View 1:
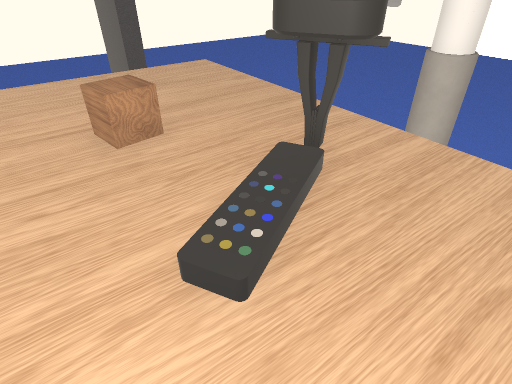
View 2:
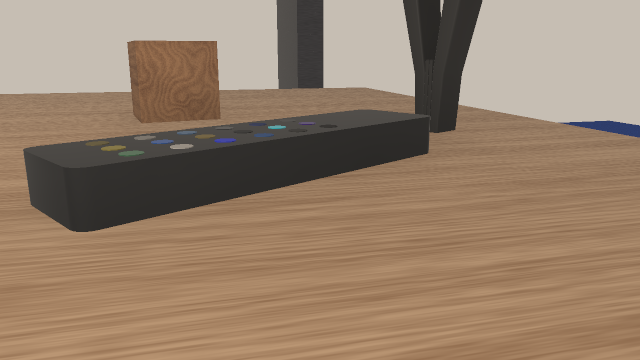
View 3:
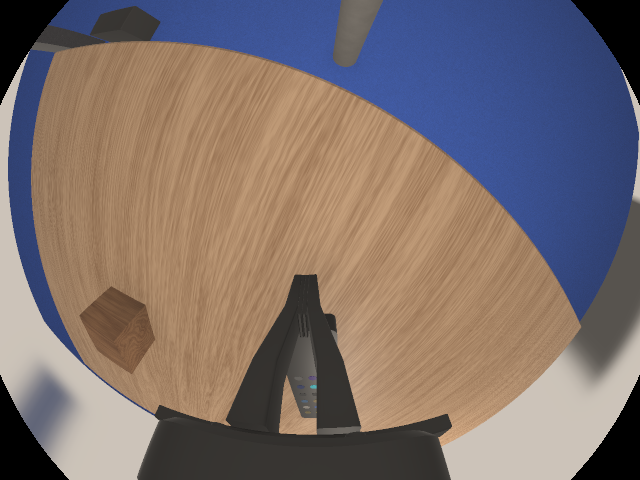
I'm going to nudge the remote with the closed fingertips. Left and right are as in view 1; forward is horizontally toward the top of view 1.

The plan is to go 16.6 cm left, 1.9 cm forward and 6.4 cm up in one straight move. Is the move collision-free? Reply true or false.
true
